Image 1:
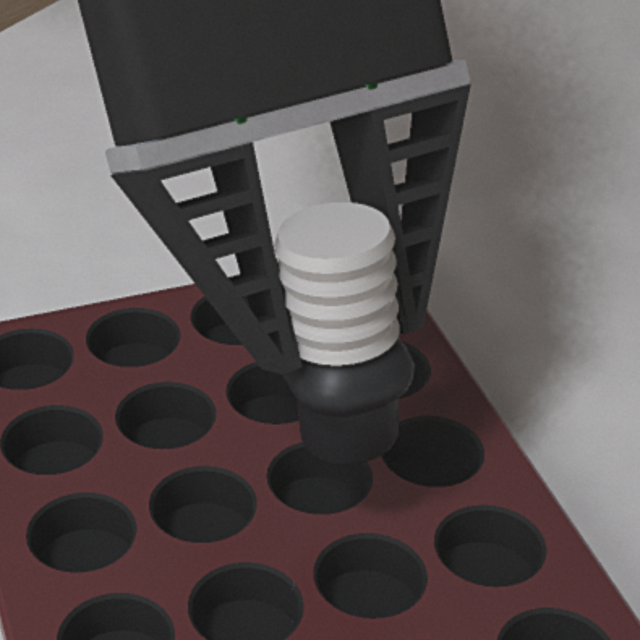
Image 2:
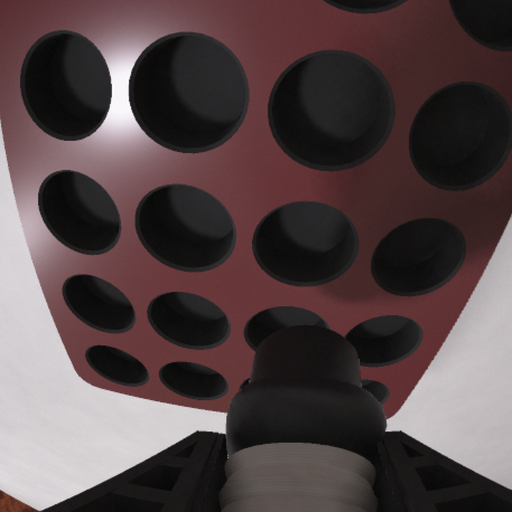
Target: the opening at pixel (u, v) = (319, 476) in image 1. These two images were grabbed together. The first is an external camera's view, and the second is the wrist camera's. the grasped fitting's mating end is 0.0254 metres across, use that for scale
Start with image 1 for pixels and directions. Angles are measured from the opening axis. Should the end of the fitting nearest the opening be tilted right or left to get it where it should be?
left

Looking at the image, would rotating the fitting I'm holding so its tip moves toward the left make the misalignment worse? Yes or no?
No

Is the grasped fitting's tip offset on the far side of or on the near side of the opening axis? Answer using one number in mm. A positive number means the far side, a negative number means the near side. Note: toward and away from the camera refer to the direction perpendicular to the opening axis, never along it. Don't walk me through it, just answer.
-12.4

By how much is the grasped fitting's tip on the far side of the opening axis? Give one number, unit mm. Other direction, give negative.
-12.4

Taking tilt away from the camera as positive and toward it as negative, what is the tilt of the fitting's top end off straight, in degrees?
+4°

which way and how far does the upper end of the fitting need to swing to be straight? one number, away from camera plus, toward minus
-4°
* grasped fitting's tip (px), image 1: (349, 434)
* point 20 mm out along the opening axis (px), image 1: (321, 422)
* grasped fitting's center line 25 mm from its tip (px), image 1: (343, 355)
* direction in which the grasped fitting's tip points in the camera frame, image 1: [0.11, 0.80, 0.59]
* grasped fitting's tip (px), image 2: (306, 361)
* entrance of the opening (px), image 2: (305, 247)
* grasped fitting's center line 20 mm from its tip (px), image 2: (302, 428)
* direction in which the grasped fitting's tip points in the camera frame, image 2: [0.05, -0.41, 0.91]
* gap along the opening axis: 27.5 mm
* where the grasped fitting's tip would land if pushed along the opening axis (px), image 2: (305, 286)
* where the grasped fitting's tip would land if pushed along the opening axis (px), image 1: (345, 509)
